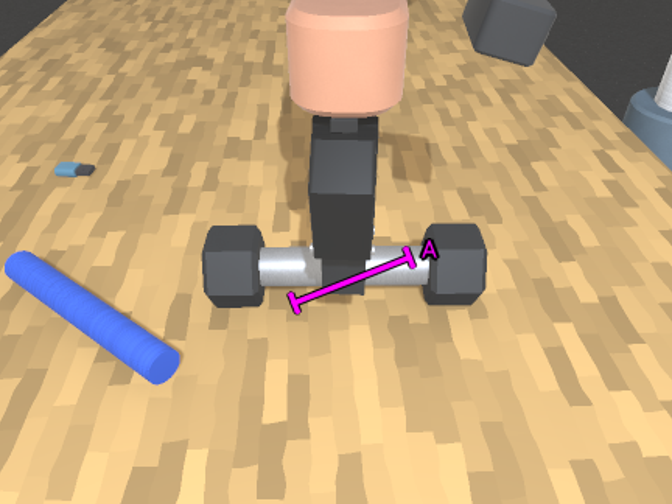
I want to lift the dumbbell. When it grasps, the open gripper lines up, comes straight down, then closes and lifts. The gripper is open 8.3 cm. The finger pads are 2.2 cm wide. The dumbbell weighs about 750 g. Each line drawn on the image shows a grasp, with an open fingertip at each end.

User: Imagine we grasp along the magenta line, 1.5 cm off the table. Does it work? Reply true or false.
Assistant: false
